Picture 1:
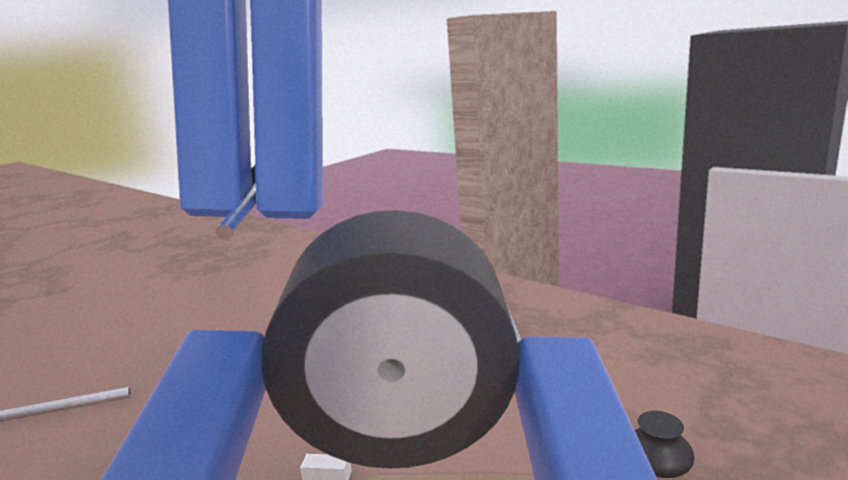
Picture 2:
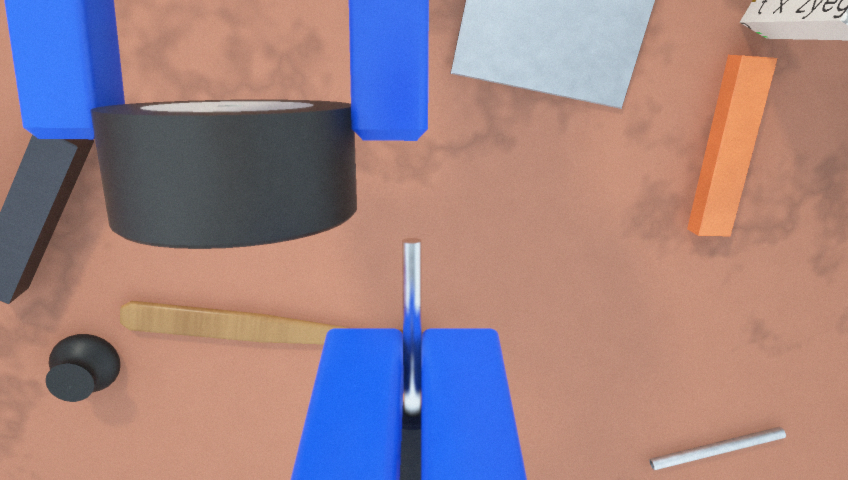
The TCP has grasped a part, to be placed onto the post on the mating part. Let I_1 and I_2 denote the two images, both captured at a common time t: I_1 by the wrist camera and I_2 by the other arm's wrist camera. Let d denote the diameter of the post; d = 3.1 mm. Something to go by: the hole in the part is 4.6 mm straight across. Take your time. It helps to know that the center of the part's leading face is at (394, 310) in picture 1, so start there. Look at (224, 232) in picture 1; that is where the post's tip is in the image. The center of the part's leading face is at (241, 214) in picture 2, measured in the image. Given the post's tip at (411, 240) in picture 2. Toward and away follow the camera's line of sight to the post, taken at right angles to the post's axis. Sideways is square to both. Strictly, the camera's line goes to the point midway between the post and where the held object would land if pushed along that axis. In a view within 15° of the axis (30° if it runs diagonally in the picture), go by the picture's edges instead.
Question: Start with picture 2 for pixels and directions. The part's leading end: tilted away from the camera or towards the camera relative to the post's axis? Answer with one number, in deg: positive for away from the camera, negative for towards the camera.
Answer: 0
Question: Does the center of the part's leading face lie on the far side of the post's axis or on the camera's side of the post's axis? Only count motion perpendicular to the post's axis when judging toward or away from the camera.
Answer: far side
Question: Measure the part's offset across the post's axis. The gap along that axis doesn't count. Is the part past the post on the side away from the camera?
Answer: Yes
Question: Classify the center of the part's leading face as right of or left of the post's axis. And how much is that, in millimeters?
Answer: left, 27.9 mm
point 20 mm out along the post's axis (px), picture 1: (183, 283)
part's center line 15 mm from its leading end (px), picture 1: (392, 354)
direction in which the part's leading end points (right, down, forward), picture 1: [-0.02, -0.39, 0.92]
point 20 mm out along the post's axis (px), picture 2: (410, 109)
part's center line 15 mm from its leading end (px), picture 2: (233, 131)
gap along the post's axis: 0.2 mm
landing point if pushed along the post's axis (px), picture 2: (241, 215)
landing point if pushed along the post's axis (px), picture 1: (394, 309)
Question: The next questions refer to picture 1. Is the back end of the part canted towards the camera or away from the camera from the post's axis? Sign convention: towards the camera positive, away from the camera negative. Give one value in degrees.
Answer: 0
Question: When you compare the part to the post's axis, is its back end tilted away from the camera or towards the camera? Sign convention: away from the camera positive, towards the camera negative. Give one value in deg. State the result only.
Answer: 0
